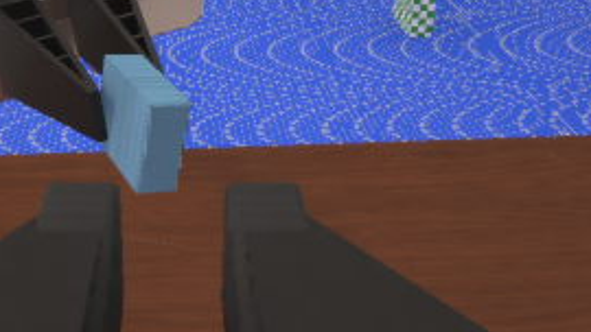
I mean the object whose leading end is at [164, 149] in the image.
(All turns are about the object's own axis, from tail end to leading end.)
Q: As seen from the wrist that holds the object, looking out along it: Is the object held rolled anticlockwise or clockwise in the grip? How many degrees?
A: 17° anticlockwise
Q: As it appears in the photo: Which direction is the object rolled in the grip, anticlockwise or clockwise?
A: clockwise
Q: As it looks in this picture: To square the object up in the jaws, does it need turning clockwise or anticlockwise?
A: anticlockwise
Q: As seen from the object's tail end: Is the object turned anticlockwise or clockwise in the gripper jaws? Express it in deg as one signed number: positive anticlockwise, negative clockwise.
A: 17
